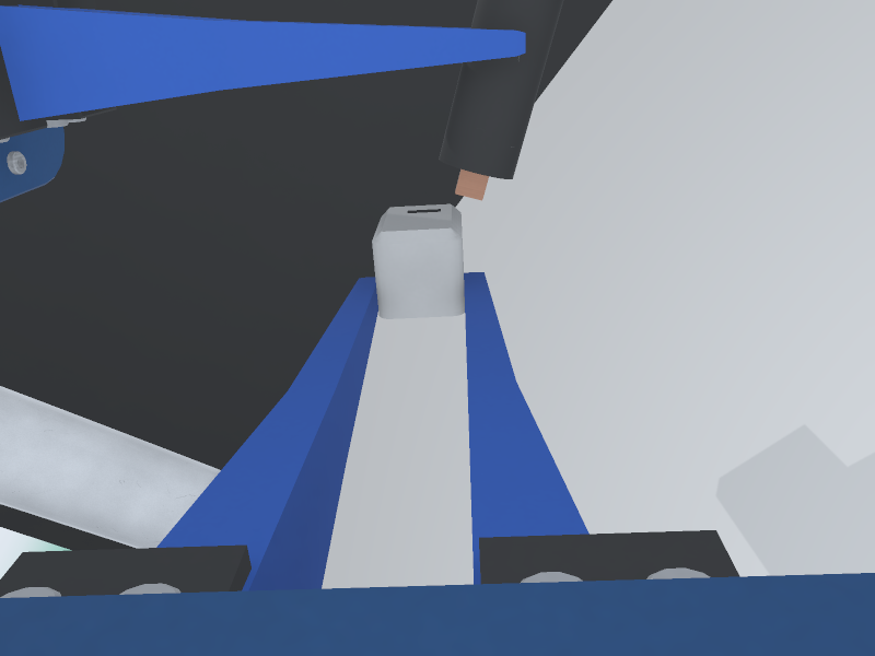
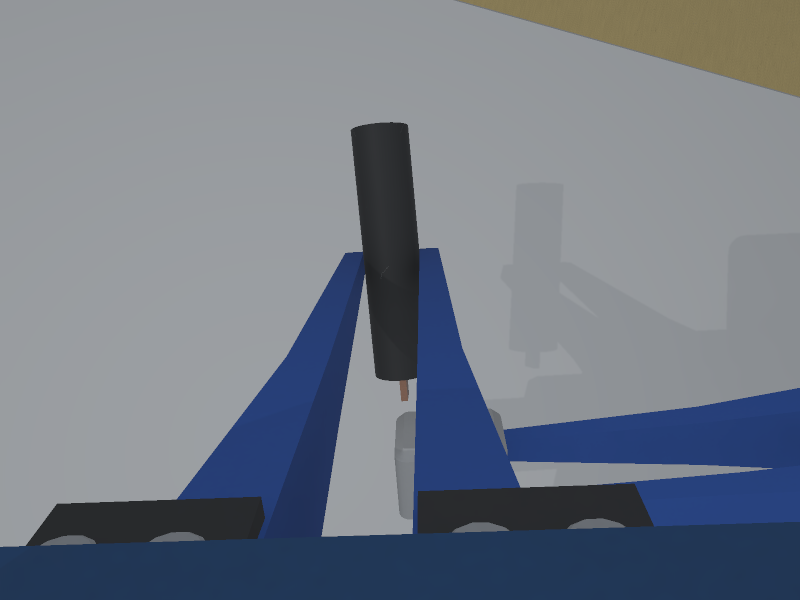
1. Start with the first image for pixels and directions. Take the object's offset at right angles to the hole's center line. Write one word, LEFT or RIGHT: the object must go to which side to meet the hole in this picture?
LEFT
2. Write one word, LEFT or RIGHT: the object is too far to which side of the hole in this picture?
RIGHT
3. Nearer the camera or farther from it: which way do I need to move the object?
Nearer the camera.
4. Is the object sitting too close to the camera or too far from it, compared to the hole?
Too far
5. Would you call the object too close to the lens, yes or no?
No
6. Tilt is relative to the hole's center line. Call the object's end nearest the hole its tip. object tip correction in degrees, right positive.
17
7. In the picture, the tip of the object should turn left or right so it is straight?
right
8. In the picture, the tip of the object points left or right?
left
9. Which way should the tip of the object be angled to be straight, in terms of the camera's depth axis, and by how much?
Away from the camera, 2°
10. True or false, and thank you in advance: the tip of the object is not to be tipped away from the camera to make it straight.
False
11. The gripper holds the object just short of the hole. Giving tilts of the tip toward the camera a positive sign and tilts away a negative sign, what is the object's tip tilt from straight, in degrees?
+2°
